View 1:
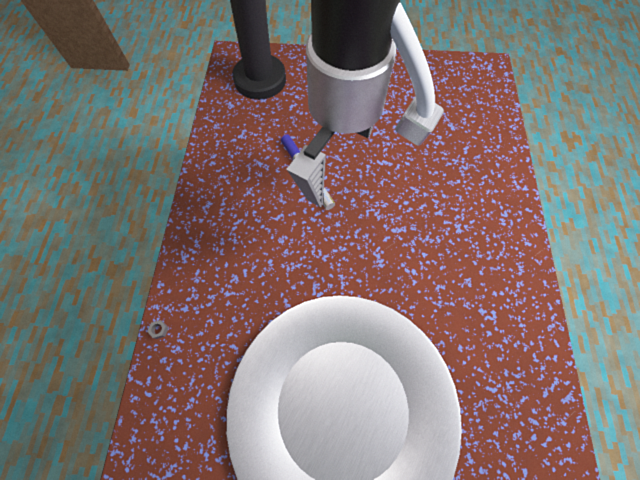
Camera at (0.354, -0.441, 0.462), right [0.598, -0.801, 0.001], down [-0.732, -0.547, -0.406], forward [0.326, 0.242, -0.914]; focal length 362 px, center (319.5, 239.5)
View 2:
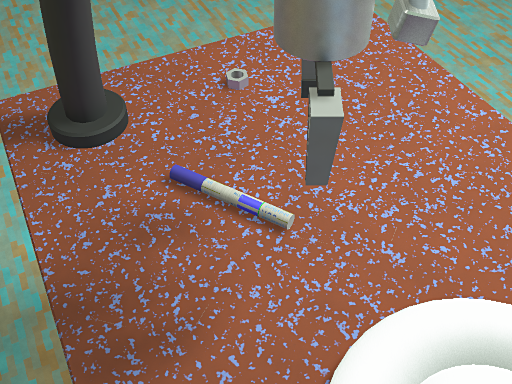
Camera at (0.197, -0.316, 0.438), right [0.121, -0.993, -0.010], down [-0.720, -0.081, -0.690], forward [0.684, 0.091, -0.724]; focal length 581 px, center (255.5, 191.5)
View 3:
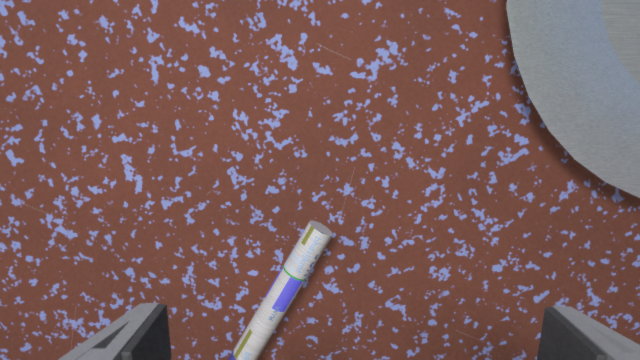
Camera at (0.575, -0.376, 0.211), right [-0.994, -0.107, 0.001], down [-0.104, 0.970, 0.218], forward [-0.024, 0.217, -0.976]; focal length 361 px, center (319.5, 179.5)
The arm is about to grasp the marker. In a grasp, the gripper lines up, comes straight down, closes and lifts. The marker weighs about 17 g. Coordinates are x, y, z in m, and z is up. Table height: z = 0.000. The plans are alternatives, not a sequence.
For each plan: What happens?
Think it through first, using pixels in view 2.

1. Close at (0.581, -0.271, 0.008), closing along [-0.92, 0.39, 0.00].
Open fingertips: (235, 242) and (285, 177)
Their height above the table: 0.008 m
Way in: clear.
The fingers overlap it by 0.008 m from their tips.
Width at the pads: 0.015 m
Once gripped, the pads press on it about 5° from head-on.
Weight: about 17 g
Center of mass: (229, 195), 0.037 m horizontally from the middle of where it's gripped
The pads can hold that.
Answer: It's held firmly, and lifts cleanly.

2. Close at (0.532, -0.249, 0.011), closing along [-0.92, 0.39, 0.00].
Open fingertips: (203, 280) and (258, 208)
Their height above the table: 0.011 m
Way in: a finger hits the marker at (267, 206).
Answer: A finger hits the marker on the way in.
